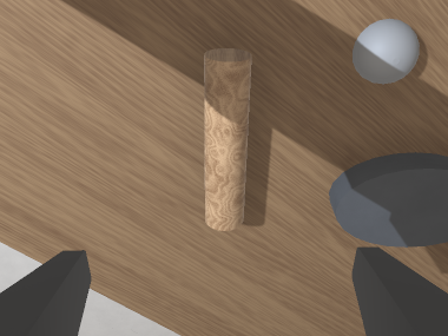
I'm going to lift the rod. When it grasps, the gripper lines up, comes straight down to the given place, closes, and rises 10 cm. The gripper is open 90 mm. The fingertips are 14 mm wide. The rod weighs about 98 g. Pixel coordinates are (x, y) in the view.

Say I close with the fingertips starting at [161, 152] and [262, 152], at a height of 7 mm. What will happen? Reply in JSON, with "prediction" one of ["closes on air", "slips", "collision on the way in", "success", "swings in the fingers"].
{"prediction": "success"}
